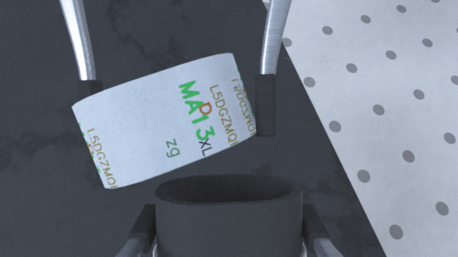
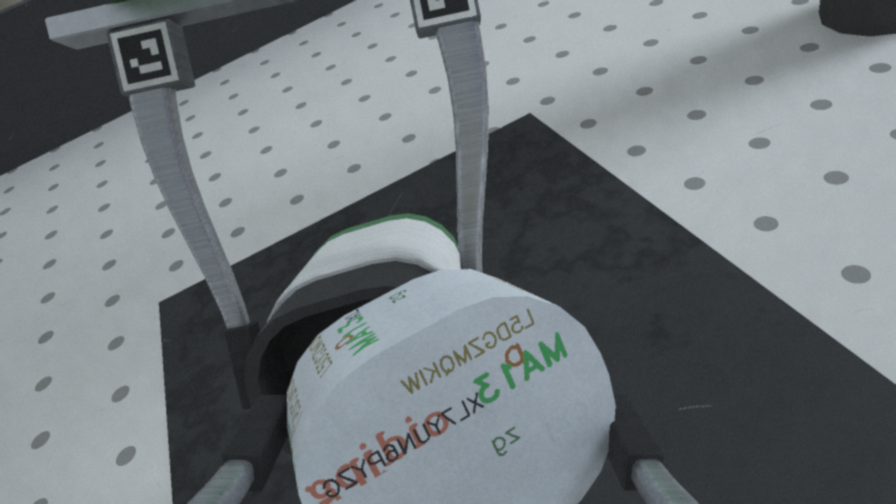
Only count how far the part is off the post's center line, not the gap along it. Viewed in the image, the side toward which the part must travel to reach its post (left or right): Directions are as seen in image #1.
Right

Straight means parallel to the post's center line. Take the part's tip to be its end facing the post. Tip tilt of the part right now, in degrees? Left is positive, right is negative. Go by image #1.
-19°

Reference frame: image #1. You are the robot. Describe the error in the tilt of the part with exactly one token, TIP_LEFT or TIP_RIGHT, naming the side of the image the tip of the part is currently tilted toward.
TIP_RIGHT

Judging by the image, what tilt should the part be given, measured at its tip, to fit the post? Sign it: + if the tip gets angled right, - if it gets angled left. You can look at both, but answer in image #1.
-19°
